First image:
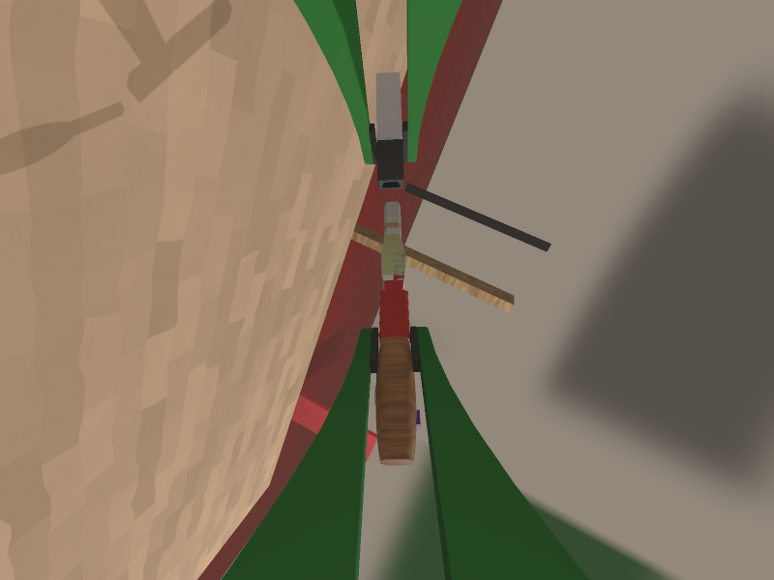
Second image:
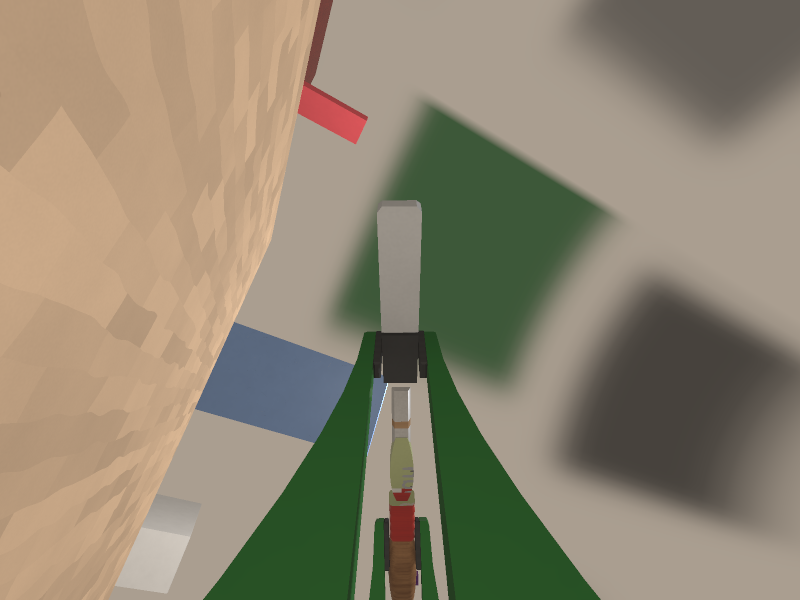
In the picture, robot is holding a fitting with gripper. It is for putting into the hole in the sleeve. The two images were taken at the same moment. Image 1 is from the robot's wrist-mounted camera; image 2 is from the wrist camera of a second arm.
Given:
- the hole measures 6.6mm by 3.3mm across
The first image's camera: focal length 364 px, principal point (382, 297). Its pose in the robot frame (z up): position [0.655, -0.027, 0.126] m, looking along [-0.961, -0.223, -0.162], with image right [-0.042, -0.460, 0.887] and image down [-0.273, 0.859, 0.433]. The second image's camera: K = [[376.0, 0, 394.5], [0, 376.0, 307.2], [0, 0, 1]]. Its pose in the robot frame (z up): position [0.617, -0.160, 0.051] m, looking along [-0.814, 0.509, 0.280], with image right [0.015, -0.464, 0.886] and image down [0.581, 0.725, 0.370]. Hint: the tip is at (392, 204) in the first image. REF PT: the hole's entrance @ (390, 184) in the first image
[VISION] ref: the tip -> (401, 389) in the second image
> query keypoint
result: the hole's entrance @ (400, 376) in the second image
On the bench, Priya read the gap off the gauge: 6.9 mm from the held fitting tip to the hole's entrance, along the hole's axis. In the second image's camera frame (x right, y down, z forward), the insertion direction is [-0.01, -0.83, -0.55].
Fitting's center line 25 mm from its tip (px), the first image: (393, 257)
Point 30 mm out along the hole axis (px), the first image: (392, 262)
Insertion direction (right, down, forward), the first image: [-0.01, -0.95, 0.31]
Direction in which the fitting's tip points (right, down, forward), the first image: [0.00, -0.82, 0.57]
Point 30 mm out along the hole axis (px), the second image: (400, 442)
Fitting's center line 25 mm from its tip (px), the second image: (401, 458)
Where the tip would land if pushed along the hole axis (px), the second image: (401, 371)
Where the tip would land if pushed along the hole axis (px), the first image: (391, 187)

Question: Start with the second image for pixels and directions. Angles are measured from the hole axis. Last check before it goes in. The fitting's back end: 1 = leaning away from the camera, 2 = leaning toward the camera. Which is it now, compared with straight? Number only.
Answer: 2

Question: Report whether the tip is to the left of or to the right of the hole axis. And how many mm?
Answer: 0.2 mm right

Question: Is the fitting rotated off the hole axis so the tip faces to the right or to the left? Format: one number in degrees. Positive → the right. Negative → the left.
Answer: 0

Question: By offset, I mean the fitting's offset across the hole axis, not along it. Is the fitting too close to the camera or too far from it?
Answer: Too far

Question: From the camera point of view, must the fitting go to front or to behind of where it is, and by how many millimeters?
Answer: To front, 1.7 mm
